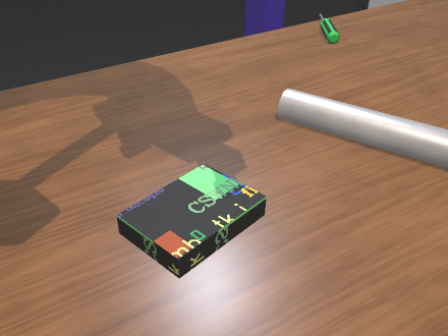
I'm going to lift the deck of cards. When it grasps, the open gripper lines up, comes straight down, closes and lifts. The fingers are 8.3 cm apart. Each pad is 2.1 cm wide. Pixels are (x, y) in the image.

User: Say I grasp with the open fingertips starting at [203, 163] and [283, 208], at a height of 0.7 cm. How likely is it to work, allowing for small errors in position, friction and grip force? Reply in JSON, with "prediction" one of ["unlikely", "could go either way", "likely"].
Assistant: {"prediction": "could go either way"}
